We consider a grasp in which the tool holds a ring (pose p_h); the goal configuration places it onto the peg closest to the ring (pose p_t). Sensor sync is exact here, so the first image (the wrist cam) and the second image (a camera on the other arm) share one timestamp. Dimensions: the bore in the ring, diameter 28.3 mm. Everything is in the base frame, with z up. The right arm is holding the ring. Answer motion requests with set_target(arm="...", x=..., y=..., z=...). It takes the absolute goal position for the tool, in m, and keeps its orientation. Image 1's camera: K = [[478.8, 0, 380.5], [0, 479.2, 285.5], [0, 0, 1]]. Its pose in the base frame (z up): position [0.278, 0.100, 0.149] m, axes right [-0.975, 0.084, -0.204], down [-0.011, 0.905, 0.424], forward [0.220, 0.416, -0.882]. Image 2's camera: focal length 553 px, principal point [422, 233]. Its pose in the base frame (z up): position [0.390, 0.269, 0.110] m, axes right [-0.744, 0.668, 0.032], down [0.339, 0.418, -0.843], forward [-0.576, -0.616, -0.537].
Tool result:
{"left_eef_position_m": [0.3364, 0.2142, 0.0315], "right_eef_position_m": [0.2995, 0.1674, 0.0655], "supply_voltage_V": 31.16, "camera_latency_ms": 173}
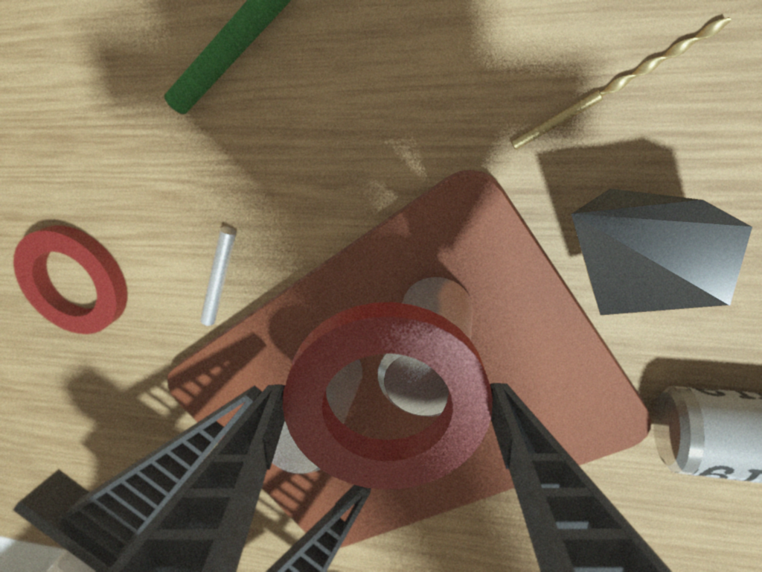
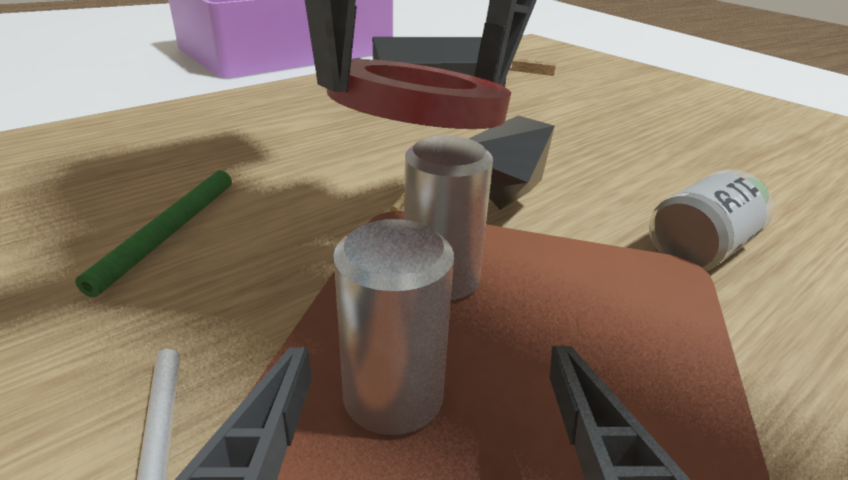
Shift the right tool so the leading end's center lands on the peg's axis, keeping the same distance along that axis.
set_target(arm="right", x=0.2936, y=0.1740, z=0.0655)
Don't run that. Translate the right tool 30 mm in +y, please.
set_target(arm="right", x=0.2995, y=0.1974, z=0.0655)
